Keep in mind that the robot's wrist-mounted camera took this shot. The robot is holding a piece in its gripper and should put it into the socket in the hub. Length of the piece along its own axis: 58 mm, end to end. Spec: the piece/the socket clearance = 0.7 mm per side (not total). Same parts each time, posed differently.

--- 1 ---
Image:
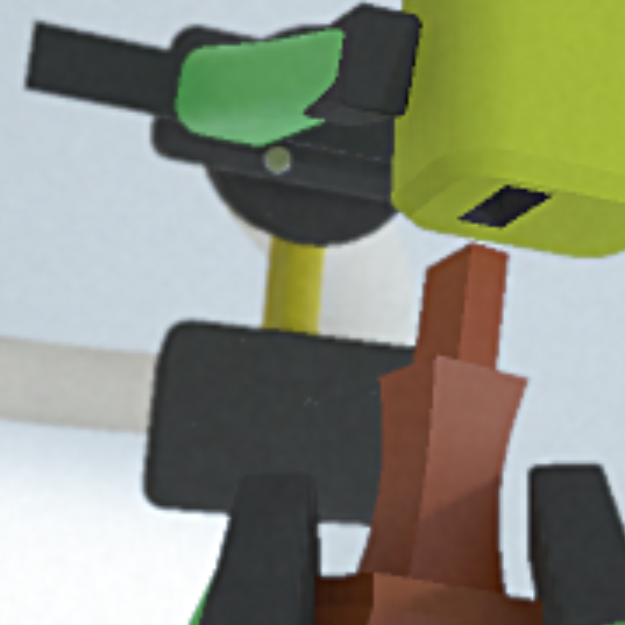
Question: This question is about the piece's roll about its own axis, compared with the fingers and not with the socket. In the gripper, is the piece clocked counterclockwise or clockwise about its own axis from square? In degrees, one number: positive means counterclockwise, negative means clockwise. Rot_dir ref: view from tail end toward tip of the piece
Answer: -27
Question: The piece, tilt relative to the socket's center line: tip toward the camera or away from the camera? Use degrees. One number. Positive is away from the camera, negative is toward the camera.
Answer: 2
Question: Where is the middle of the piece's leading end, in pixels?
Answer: (466,259)
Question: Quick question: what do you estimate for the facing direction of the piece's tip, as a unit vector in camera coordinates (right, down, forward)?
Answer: [0.12, -0.95, 0.29]

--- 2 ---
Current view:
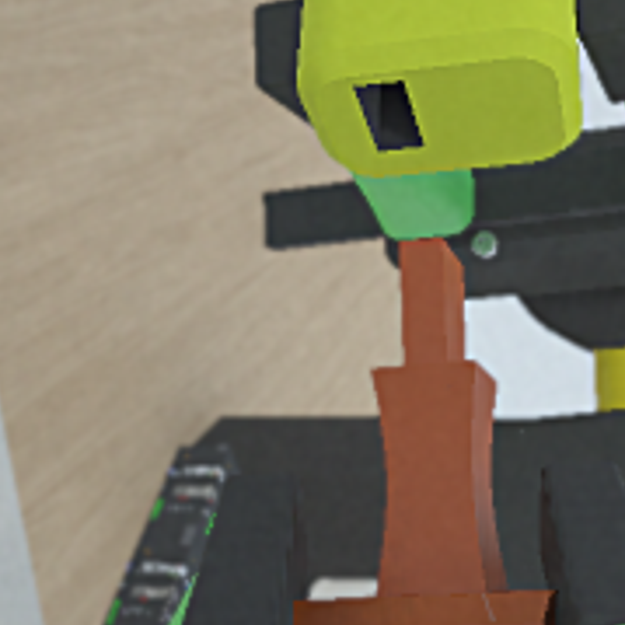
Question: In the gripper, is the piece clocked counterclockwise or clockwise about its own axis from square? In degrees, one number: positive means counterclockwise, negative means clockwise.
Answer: 13
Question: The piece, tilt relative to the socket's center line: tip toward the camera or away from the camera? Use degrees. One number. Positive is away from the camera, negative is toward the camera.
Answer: -15
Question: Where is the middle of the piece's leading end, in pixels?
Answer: (432,253)
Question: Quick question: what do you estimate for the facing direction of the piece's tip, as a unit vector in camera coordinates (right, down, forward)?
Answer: [-0.04, -0.97, 0.23]

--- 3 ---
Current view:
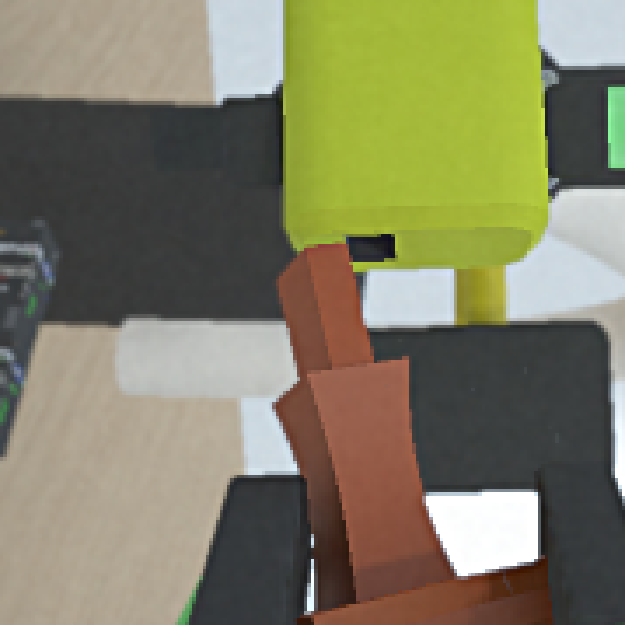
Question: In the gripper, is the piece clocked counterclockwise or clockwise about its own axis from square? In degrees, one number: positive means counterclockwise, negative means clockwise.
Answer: -23
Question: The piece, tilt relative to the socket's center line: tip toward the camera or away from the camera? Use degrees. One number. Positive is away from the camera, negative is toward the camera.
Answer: 2
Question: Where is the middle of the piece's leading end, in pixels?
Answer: (310,261)
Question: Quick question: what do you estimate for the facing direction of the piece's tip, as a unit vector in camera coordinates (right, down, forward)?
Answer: [-0.23, -0.95, 0.21]

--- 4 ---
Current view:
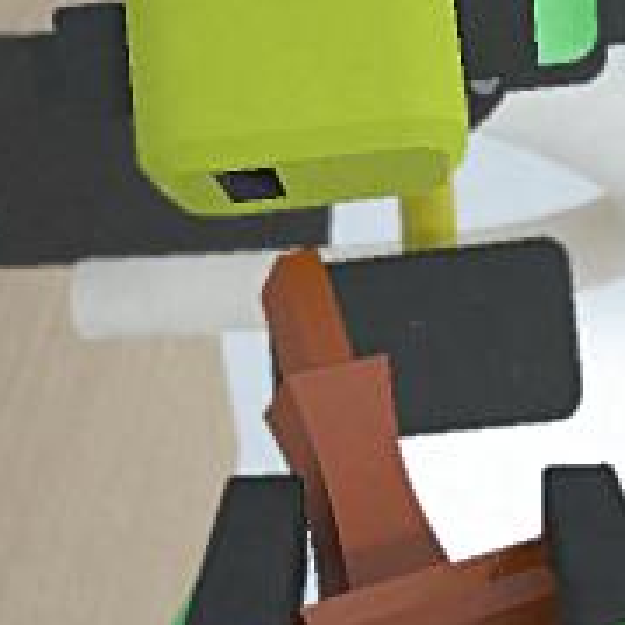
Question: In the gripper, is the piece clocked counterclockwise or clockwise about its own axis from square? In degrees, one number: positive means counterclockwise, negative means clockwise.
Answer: -19
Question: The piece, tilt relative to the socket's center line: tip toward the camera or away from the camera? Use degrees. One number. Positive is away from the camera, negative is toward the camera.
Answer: 10
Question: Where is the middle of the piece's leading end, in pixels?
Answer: (287,271)
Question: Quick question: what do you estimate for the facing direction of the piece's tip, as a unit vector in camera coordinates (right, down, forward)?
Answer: [-0.31, -0.91, 0.27]

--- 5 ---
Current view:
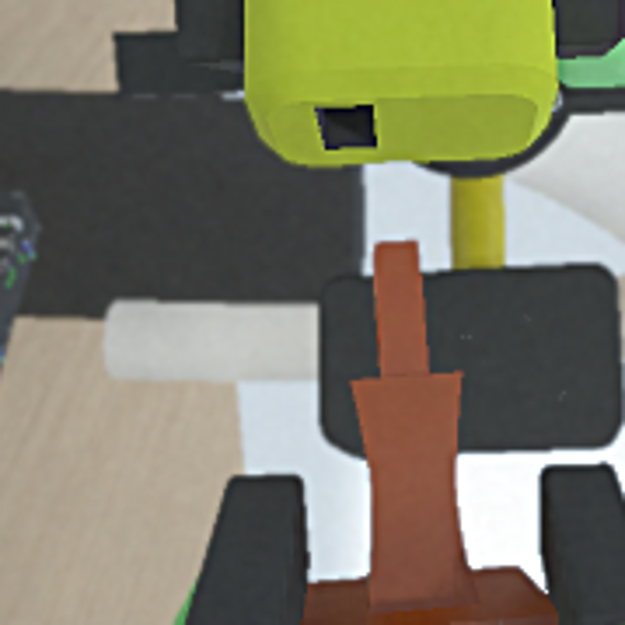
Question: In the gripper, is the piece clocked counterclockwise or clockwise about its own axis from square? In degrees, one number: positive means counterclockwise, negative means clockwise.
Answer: -3
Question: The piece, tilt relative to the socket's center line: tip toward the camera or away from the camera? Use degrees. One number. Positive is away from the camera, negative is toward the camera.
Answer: -8
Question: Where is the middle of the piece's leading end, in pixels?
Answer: (394,247)
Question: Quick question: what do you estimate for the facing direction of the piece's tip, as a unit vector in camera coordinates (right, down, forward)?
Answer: [-0.07, -1.00, 0.05]

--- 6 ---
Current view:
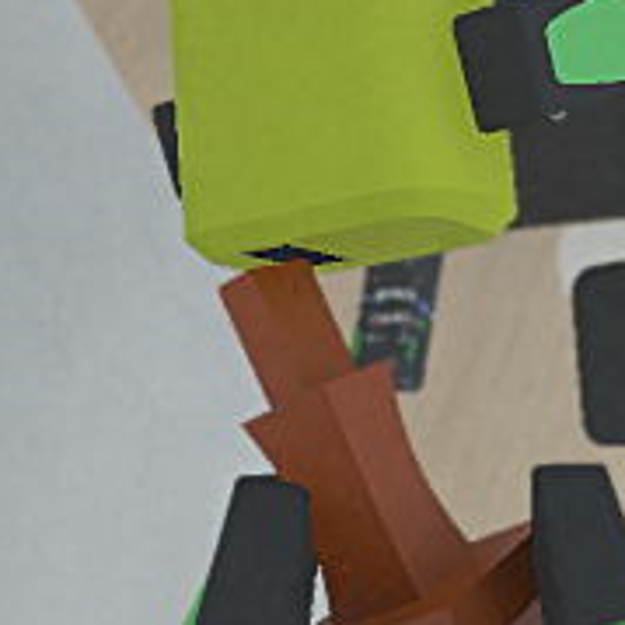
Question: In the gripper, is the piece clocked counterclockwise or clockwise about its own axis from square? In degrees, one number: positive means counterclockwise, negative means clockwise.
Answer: 28
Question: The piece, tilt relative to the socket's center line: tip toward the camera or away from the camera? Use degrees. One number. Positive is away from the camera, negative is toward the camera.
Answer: -1
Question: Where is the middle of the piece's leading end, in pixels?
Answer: (263,272)
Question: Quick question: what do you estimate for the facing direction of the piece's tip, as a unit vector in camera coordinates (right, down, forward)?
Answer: [-0.42, -0.91, 0.05]
